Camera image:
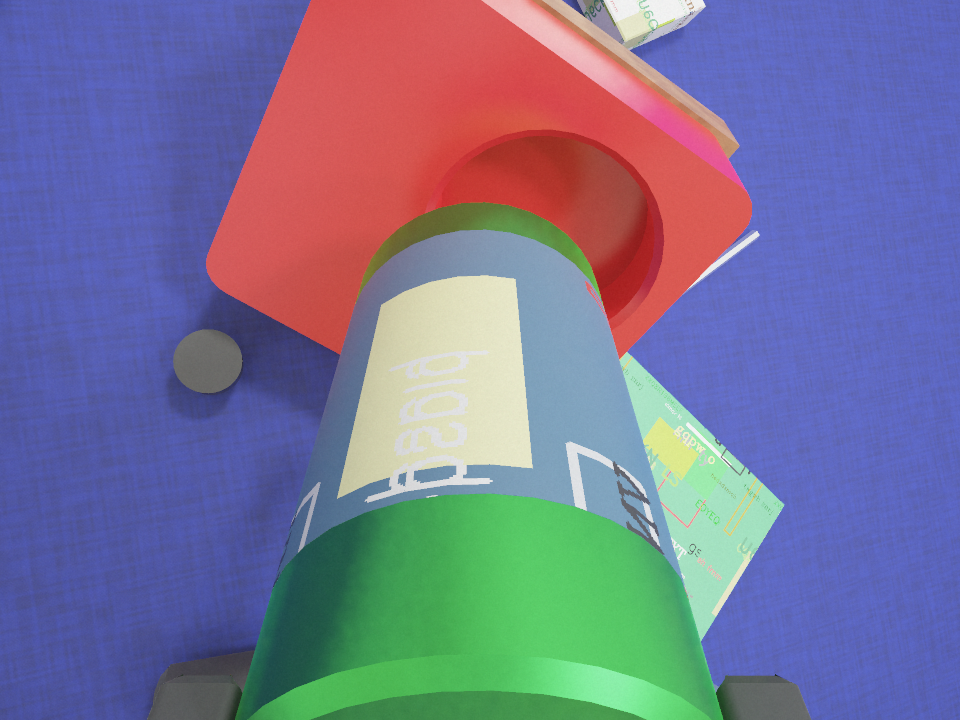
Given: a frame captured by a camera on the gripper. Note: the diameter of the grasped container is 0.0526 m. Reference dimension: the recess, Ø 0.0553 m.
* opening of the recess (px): (539, 251)
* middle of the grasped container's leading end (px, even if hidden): (479, 310)
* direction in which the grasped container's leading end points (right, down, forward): [0.00, -0.59, 0.81]
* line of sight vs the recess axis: 27°
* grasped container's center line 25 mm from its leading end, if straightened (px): (465, 379)
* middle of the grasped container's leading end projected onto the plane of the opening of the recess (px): (489, 261)
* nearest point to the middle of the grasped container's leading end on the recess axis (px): (536, 301)
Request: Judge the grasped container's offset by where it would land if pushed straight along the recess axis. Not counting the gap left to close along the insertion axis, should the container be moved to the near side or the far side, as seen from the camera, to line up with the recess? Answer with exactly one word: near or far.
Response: near
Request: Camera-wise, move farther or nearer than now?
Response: Nearer
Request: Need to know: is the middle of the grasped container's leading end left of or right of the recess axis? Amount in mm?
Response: 12.1 mm left
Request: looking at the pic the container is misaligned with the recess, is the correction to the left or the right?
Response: to the right
